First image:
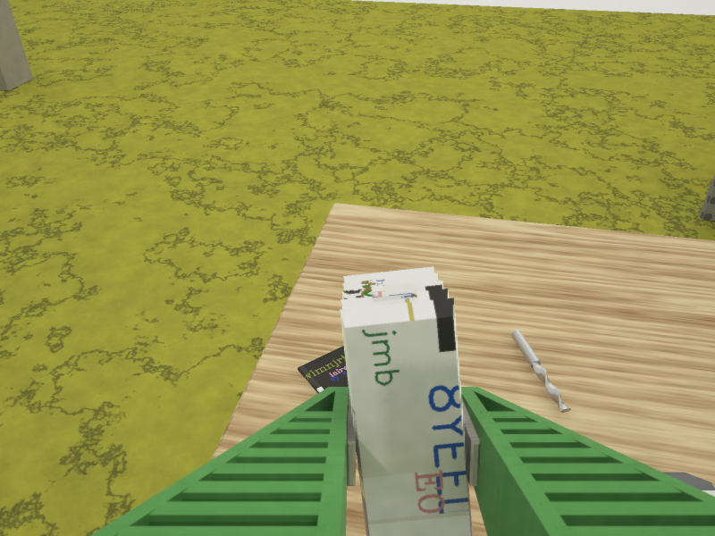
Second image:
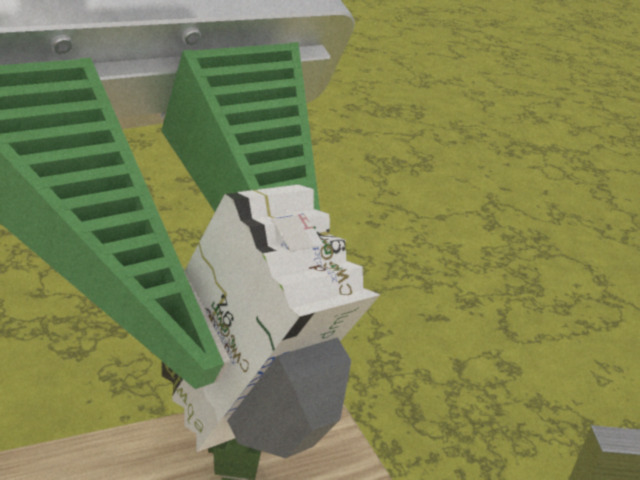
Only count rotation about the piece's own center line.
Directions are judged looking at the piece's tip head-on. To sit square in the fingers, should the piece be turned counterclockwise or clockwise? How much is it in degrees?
6° counterclockwise

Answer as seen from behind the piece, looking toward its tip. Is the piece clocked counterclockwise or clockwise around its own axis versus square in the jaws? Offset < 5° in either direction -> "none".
Counterclockwise
